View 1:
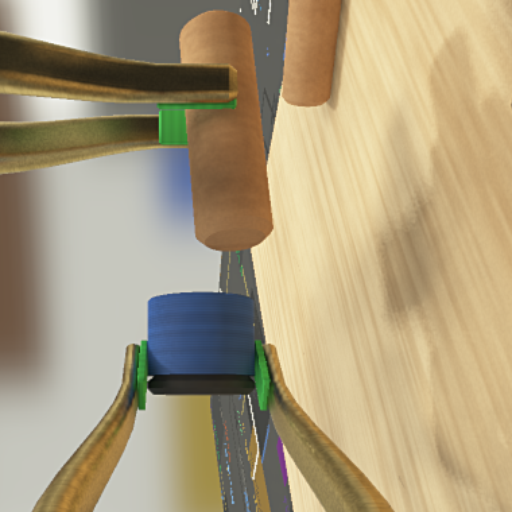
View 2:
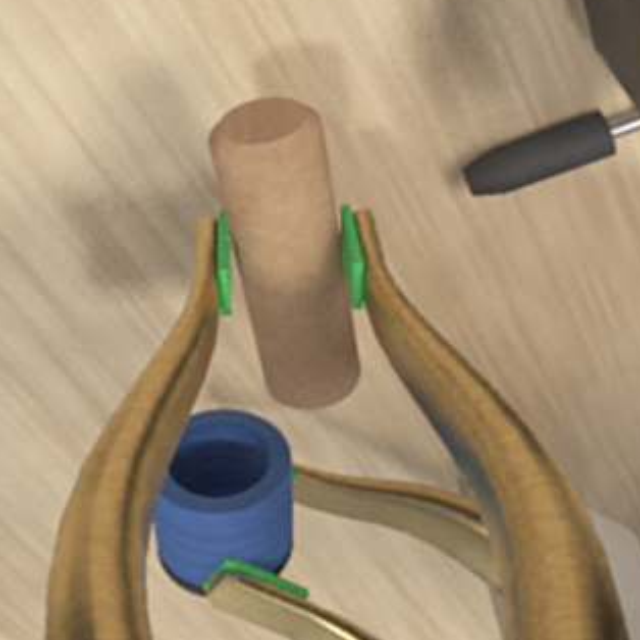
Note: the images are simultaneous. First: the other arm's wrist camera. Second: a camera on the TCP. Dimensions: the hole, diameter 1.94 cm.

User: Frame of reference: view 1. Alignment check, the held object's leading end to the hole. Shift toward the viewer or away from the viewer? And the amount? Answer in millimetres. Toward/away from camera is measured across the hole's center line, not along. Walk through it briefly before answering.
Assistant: View 1: leading end at (234, 240), hole at (200, 300)
View 2: leading end at (314, 381), hole at (219, 457)
Let g be the gap along the axis, d the offset away from view 1's camera, and s the offset to the right in view 1
s ≈ 8.4 mm
In view 1 it looks 13.8 mm out along the axis: 0.99 g - 0.16 d = 13.8
In view 2 it looks 18.8 mm across the axis (right is positive): -0.99 d + 0.12 s = 18.8
Solving: g = 11.0 mm, d = -18.0 mm
=> Away, 18.0 mm
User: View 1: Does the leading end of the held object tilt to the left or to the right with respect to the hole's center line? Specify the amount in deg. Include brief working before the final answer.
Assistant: Leading end at (234, 240)
50 mm back along its center line: (216, 54)
If it were straight, that would be at (232, 36)
The difference has a component of 15.5 px to the left
At about 4.1 px/mm, that's 15.5 / 4.1 = 3.8 mm
Its tail end leans asin(3.8 / 50) = 4° that way, so its leading end points to the right
=> Right, 4 degrees
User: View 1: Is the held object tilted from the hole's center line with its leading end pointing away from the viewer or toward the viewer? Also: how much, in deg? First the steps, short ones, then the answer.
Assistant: Leading end at (234, 240)
50 mm back along its center line: (216, 54)
If it were straight, that would be at (232, 36)
The difference has a component of 15.1 px away from the viewer
At about 2.25 px/mm, that's 15.1 / 2.25 = 6.7 mm
Its tail end leans asin(6.7 / 50) = 8° that way, so its leading end points toward the viewer
=> Toward, 8 degrees
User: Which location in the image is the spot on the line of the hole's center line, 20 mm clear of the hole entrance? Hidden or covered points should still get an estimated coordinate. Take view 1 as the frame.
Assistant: (200, 224)
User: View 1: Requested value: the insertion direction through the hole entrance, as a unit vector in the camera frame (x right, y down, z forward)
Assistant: [0.00, 0.99, -0.12]
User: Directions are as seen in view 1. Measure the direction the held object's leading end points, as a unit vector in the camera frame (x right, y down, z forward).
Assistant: [0.07, 0.96, -0.26]
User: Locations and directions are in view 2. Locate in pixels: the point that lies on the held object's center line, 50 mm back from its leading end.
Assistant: (270, 157)
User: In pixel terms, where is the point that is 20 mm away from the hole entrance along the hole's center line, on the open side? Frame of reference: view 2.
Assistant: (212, 375)
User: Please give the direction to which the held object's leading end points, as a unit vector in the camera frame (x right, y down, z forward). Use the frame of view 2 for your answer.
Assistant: [0.18, 0.81, 0.56]
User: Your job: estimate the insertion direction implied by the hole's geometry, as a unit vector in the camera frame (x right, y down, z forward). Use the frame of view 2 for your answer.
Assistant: [0.04, 0.86, 0.50]
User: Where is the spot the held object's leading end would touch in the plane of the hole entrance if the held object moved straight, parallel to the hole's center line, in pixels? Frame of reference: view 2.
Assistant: (314, 425)
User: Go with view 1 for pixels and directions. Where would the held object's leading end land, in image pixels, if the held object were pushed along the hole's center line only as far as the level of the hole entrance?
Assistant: (235, 287)
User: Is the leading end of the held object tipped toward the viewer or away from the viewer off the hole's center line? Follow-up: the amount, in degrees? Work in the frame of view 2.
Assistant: Away, 4 degrees
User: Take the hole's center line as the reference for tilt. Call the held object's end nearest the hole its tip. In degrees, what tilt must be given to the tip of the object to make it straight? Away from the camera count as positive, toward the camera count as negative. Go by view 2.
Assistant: -4°
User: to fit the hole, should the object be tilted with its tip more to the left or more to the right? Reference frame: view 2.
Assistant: left
